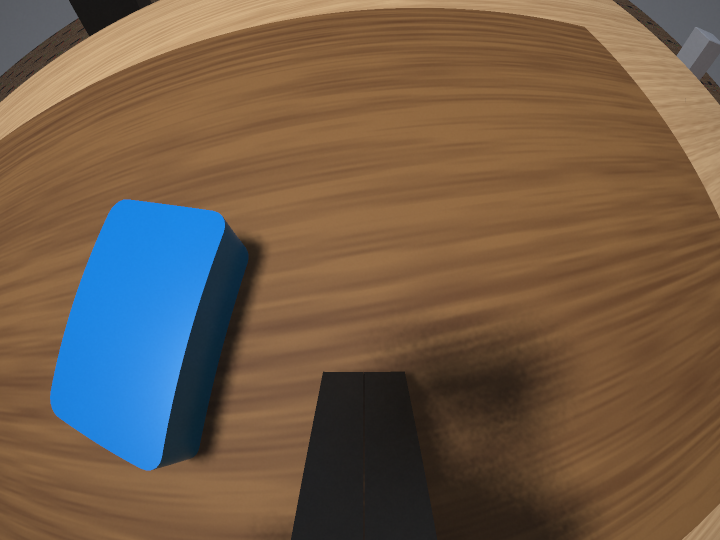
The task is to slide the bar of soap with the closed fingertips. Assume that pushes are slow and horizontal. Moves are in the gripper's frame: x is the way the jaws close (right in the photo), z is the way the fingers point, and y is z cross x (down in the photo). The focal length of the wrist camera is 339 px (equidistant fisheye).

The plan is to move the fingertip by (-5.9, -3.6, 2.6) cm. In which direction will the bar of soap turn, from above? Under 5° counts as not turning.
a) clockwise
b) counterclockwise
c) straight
b

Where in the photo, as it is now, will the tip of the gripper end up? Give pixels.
(202, 256)

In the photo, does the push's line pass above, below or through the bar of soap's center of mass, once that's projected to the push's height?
Above it
